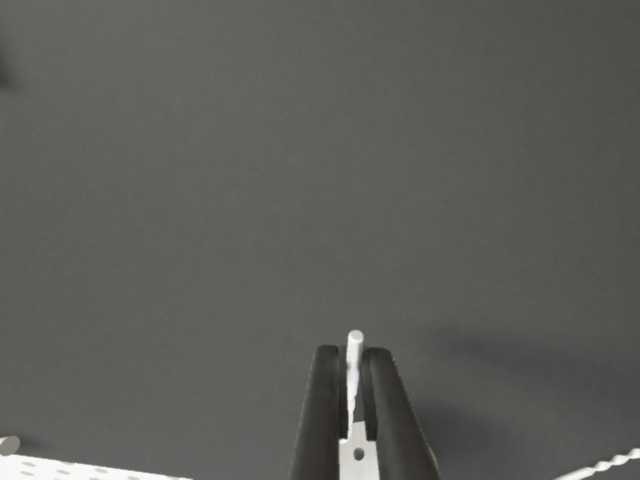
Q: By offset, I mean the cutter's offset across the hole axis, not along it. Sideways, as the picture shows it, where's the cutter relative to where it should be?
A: Too far left

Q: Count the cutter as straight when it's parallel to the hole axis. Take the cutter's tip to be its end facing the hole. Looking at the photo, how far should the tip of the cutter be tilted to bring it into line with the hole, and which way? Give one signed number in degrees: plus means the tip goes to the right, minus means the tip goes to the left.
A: 24.9°

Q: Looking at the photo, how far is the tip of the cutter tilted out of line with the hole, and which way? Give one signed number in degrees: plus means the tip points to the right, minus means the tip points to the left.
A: -24.9°

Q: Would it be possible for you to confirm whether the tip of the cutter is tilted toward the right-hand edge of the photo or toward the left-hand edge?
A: It is tilted toward the left-hand edge.
